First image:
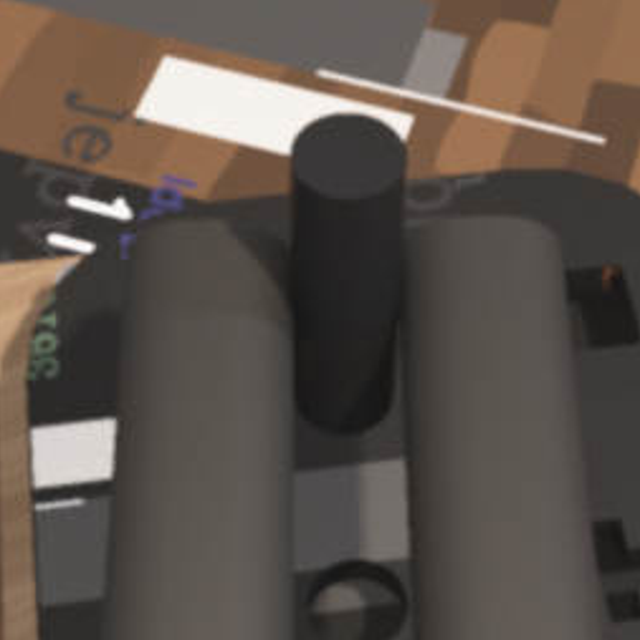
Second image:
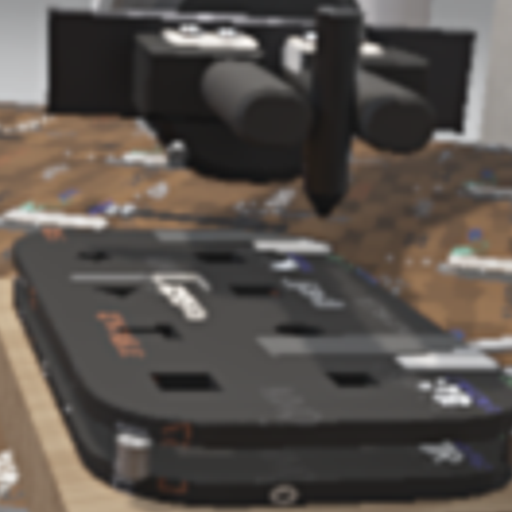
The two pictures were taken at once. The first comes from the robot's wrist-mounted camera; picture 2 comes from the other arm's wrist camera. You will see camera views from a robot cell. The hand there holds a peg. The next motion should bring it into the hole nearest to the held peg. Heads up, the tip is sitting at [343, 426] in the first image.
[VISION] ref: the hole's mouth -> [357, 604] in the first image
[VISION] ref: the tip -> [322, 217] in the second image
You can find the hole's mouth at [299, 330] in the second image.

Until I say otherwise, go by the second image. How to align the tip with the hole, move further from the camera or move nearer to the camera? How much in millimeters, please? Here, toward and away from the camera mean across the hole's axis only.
5.6 mm further
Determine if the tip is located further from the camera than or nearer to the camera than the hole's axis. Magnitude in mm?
5.6 mm nearer
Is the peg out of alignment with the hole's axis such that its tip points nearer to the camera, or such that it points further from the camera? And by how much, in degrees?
2 degrees further
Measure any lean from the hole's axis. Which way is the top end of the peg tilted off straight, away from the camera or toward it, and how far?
Toward the camera, 2 degrees
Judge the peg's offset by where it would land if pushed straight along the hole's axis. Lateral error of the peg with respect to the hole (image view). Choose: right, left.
Right
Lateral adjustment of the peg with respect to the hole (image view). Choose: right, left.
Left
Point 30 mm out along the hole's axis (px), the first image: [359, 435]
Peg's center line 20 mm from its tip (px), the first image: [345, 278]
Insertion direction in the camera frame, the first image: [-0.02, 0.58, 0.81]
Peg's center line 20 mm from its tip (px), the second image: [333, 98]
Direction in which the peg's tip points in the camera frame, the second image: [-0.05, 0.92, 0.38]
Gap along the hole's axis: 21.5 mm
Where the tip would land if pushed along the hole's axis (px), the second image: [311, 339]
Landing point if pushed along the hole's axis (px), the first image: [343, 546]
